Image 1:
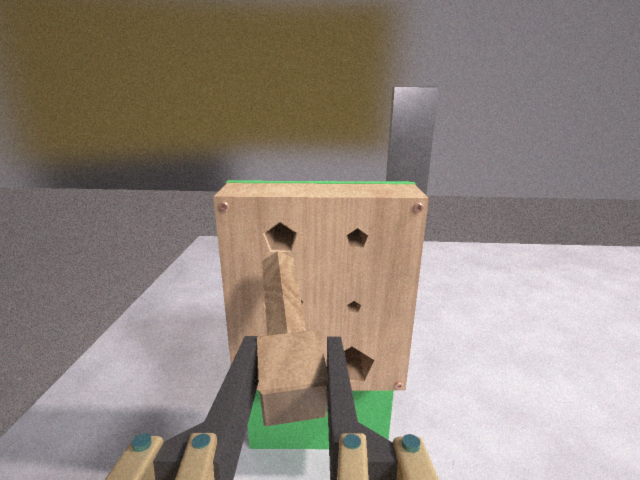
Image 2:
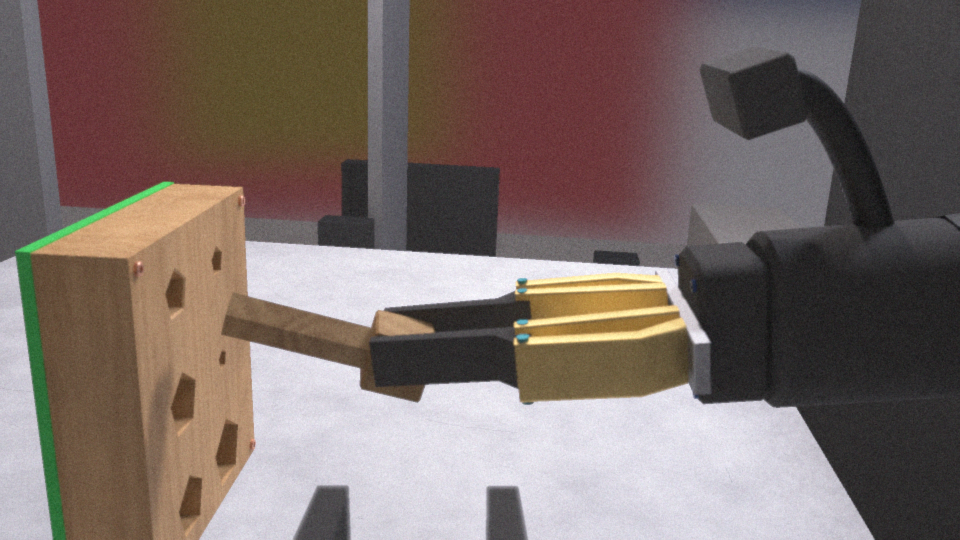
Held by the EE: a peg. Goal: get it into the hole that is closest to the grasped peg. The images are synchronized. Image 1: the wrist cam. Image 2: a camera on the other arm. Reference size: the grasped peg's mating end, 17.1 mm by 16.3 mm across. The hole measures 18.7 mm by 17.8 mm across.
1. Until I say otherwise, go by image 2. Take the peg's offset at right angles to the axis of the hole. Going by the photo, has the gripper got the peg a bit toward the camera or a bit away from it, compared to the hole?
A bit away from the camera, 2.9 mm.

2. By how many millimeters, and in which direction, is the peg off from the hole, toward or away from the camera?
2.9 mm away from the camera

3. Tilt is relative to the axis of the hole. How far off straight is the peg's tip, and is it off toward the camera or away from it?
15°, toward the camera

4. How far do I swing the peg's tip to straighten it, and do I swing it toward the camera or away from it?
15°, away from the camera

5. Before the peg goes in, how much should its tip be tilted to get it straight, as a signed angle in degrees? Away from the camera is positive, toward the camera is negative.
+15°

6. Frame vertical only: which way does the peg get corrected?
Toward the top

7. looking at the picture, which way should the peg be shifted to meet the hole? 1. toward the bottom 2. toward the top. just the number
2

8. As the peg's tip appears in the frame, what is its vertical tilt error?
Tip tilted up
